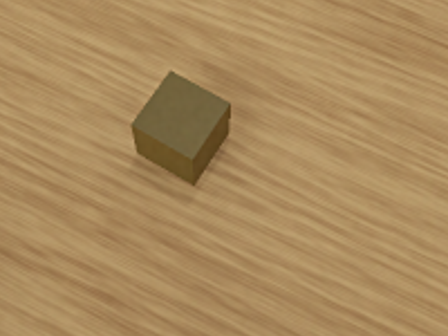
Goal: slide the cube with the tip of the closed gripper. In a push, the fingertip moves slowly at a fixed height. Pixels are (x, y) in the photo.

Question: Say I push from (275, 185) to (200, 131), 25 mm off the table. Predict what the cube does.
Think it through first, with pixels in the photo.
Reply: In the photo, it goes mostly left.
The center of mass is at (182, 128). Projected to the push's height, it's at (181, 118).
The push's line passes through the center of mass.
Pushing left, through the center of mass, slides it with almost no turn.
Answer: It slides along with almost no turn.
